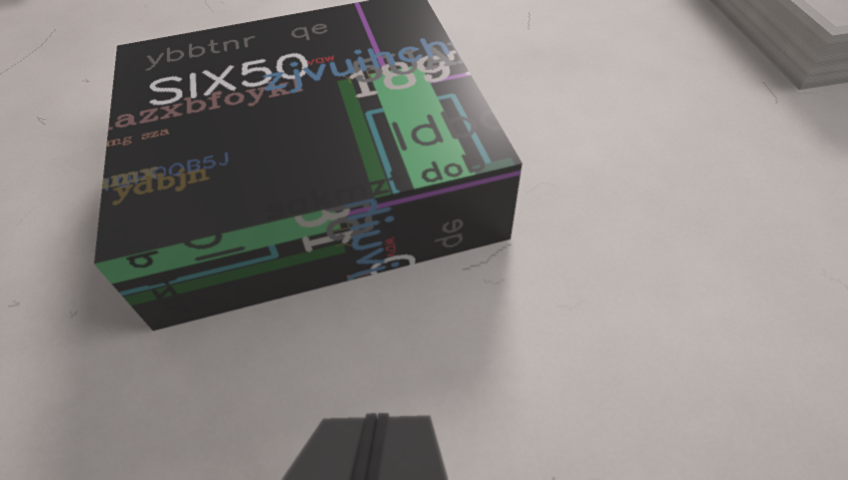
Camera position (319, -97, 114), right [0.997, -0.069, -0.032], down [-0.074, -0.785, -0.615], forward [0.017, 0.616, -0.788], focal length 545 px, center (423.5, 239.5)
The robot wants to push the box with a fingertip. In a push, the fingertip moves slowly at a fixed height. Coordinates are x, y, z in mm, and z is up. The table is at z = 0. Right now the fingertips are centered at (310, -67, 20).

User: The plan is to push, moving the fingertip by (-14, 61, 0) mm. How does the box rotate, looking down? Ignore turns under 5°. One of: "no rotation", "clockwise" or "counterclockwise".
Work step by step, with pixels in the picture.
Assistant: The push goes from (379, 449) to (314, 191).
In the picture, it goes mostly up.
The center of mass is at (305, 138). Projected to the push's height, it's at (300, 120).
The push's line passes through the center of mass.
Pushing up, through the center of mass, slides it with almost no turn.
Answer: no rotation
